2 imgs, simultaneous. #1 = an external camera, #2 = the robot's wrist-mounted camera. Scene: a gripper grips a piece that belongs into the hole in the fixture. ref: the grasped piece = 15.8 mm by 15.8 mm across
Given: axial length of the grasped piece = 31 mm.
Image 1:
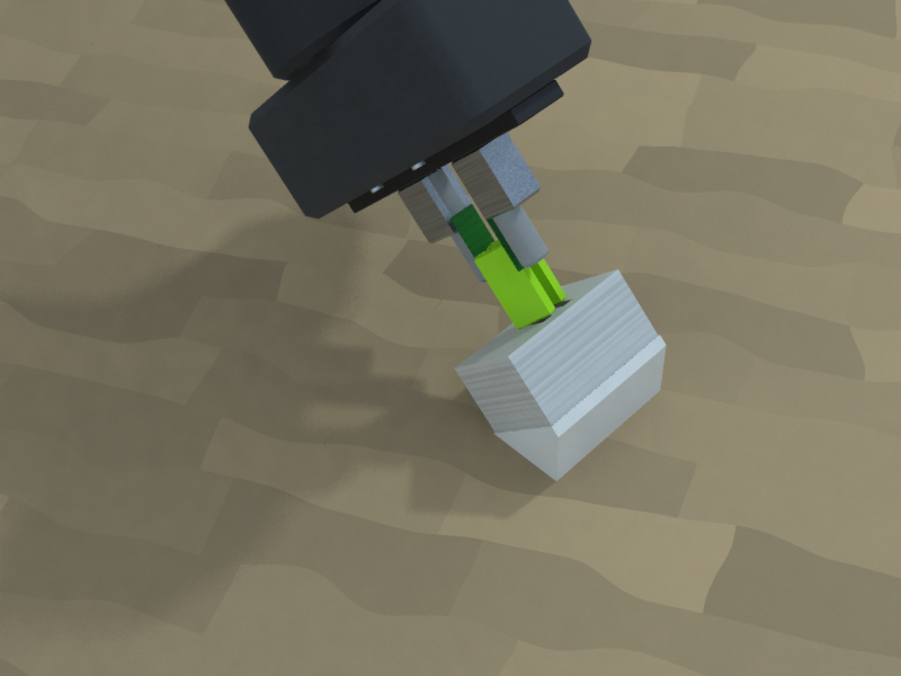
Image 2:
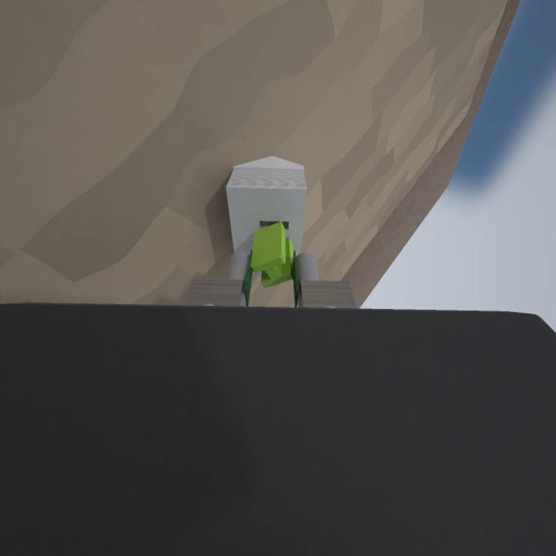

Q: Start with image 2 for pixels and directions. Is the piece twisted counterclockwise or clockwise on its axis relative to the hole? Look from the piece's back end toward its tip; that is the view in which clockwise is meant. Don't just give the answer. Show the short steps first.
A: Across its tip, its midline runs from (262, 241) to (285, 232)
Matched to the hole, that would run from (261, 236) to (286, 237)
So it's rolled about 26° counterclockwise
Answer: counterclockwise
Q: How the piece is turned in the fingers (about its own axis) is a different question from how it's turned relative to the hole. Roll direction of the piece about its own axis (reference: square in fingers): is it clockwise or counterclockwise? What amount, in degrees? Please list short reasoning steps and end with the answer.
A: Across its tip, its midline runs from (262, 241) to (285, 232)
Square in the fingers, that would run from (261, 236) to (286, 237)
So it's rolled about 26° counterclockwise
Answer: 26° counterclockwise
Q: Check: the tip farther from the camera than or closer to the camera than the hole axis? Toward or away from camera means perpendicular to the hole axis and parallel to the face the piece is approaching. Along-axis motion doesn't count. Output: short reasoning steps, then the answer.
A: Image 2: tip at (274, 237), hole at (274, 234)
Image 1: tip at (542, 314), hole at (546, 313)
Let g be the gap along the axis, d the offset away from image 2's camera, and s the offset to the right in image 2
s ≈ 0.0 mm
In image 2 it looks 1.7 mm out along the axis: 0.54 g + 0.84 d = 1.7
In image 1 it looks 0.5 mm out along the axis: 0.98 g - 0.09 d - 0.16 s = 0.5
Solving: g = 0.7 mm, d = 1.6 mm
Answer: farther
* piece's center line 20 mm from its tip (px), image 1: (514, 267)
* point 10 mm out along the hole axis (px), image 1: (532, 290)
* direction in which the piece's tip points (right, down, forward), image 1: [0.53, 0.83, 0.16]
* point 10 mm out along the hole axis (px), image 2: (273, 244)
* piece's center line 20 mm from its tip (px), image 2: (273, 259)
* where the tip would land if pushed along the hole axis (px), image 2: (274, 236)
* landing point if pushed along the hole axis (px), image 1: (543, 315)
